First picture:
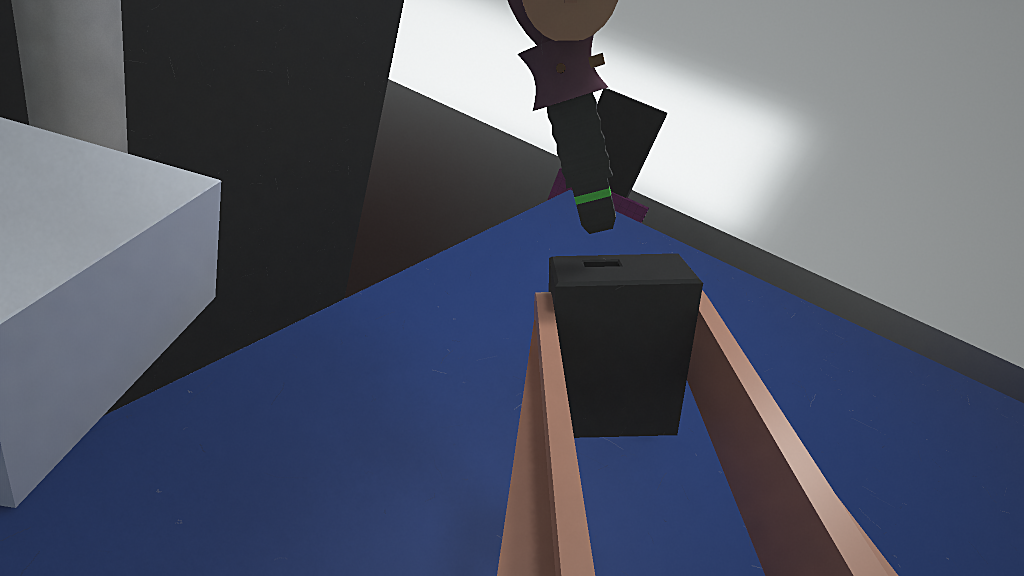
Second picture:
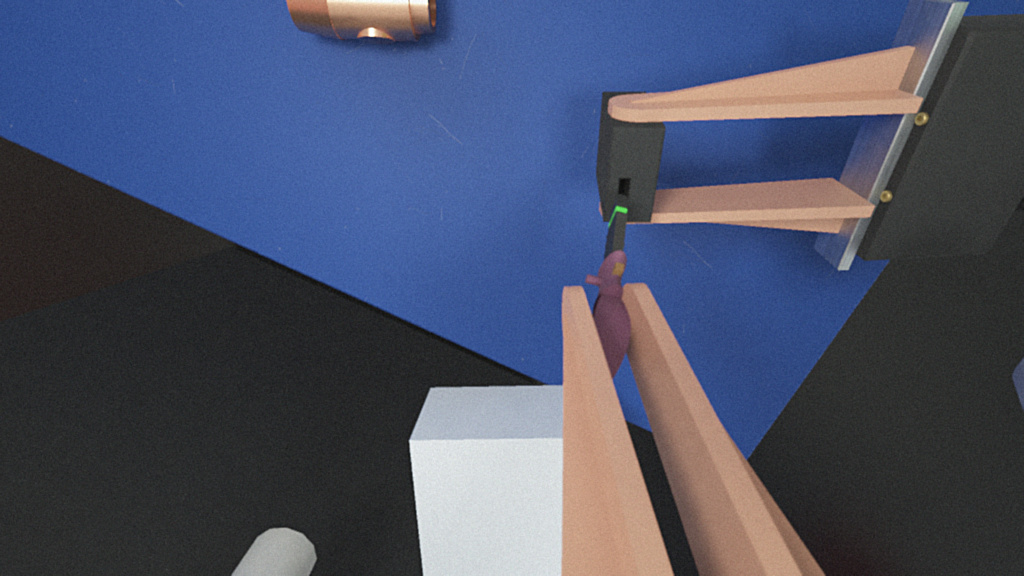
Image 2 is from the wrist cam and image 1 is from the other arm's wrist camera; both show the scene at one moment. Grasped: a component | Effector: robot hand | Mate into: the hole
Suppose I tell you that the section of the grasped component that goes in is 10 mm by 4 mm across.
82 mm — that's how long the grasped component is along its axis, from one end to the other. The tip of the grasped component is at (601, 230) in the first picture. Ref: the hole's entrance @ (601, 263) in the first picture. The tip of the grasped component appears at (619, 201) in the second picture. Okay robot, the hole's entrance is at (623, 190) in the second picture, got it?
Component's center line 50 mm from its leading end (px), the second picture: (608, 299)
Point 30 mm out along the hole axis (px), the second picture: (632, 225)
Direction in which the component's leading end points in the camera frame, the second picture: [0.21, -0.76, 0.61]
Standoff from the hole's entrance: 9.3 mm
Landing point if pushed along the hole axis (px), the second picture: (617, 191)
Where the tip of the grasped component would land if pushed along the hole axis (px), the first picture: (599, 259)

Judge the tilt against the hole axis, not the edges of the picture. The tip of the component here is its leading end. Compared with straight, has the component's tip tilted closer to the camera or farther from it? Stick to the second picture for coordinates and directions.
Closer to the camera.

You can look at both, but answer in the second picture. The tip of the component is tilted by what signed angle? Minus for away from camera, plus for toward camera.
+12°

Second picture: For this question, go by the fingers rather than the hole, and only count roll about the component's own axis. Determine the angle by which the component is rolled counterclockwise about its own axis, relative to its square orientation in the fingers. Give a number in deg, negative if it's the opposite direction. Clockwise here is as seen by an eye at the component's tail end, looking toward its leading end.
-9

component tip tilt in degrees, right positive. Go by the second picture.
12

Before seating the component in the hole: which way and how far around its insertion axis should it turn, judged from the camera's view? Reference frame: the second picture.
counterclockwise 12°

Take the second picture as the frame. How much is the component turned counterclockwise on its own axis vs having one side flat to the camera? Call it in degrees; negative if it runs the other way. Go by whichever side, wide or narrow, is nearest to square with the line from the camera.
-13
